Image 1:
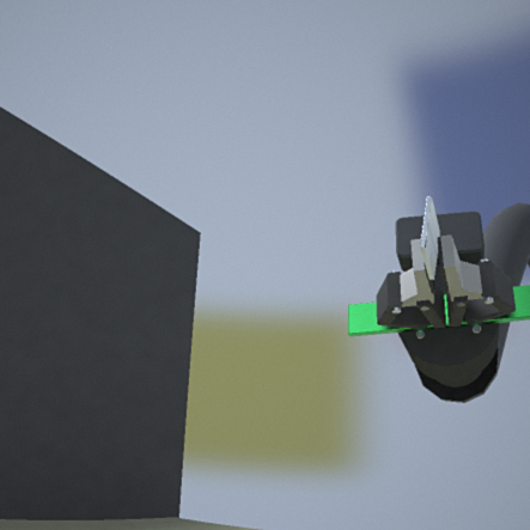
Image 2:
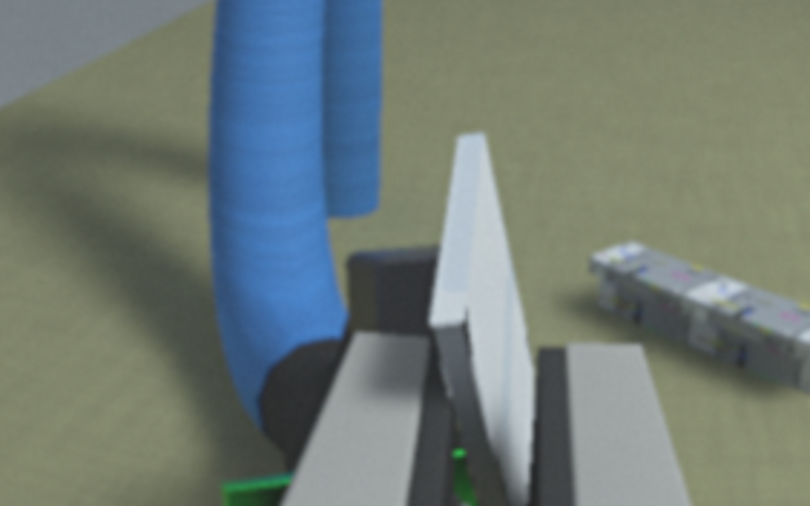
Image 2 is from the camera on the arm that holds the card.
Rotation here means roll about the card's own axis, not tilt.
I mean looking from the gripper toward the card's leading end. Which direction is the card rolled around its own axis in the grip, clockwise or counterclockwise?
Counterclockwise
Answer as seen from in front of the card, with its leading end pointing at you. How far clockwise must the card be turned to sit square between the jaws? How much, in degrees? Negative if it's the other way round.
-13
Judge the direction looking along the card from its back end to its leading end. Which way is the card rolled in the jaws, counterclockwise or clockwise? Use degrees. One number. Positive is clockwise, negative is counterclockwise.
-13
